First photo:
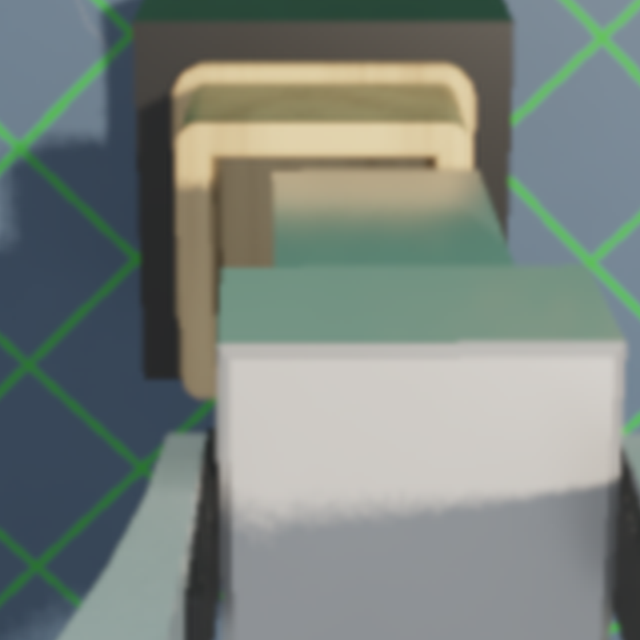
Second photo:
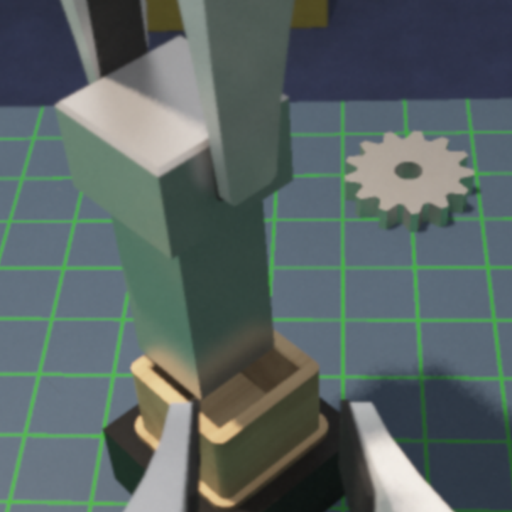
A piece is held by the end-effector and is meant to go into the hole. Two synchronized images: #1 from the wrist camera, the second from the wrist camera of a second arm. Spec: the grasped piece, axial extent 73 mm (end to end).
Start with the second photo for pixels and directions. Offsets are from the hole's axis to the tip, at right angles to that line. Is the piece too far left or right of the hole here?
left
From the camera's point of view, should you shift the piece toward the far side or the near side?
The near side
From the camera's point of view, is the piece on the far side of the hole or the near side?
The far side
